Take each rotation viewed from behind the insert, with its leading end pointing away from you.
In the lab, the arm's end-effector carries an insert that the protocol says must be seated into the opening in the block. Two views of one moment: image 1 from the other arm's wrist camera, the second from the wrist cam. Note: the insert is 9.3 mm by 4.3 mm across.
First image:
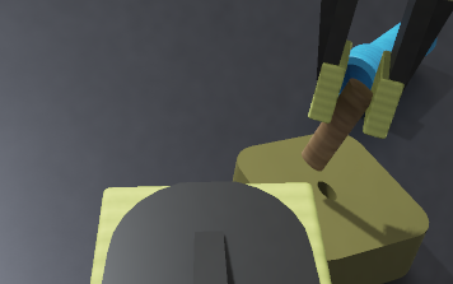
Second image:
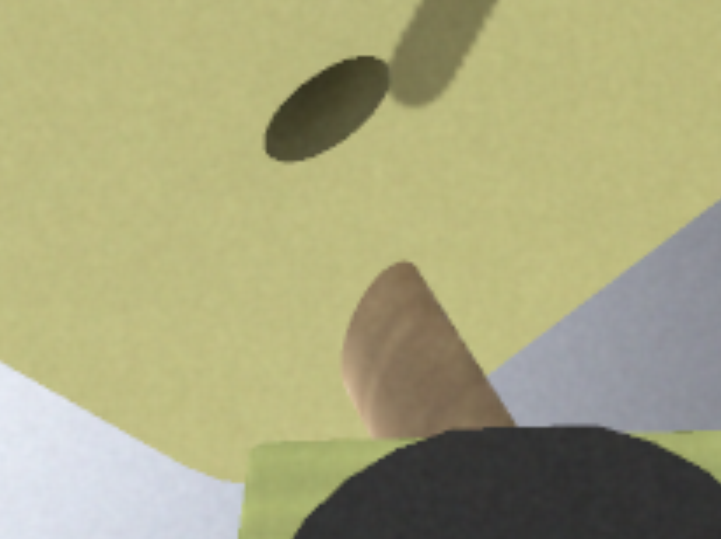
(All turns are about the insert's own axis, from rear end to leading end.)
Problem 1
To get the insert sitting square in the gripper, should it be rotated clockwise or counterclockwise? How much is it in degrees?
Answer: counterclockwise, 27°
